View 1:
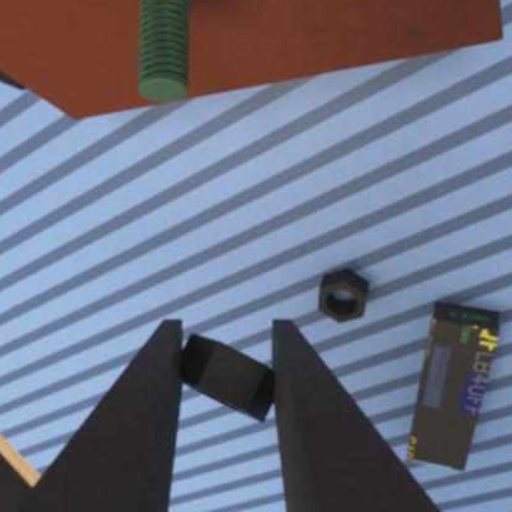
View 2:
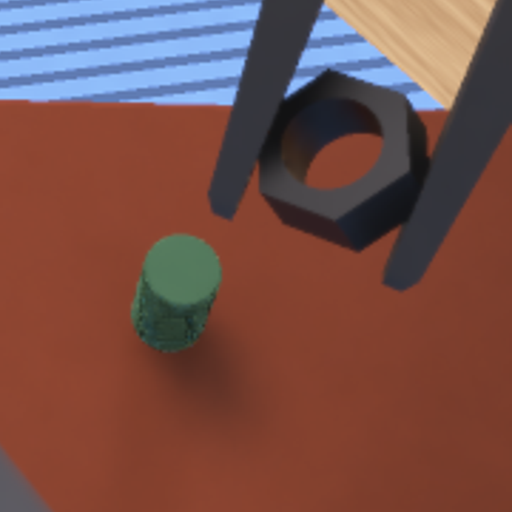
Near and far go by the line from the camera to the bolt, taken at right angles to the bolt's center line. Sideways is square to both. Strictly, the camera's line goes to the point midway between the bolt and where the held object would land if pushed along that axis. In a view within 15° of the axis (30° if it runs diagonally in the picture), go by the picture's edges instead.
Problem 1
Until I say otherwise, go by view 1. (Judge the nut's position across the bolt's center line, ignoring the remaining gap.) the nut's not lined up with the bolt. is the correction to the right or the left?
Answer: to the left

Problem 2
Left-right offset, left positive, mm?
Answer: -11.4 mm

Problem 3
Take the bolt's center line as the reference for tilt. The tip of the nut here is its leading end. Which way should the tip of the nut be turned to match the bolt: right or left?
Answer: Left

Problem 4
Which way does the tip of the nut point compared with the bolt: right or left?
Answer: Right

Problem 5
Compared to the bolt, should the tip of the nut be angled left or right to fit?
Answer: Left.

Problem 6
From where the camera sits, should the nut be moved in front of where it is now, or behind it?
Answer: behind

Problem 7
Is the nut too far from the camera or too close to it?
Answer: Too close to the camera, by 1.5 mm.

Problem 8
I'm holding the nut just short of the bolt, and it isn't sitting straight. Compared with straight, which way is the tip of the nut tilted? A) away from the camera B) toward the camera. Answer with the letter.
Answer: B

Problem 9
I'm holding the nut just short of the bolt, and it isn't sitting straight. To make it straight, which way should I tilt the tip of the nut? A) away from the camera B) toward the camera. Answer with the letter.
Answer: A

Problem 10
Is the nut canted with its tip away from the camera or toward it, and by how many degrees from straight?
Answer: Tip toward the camera, 2°
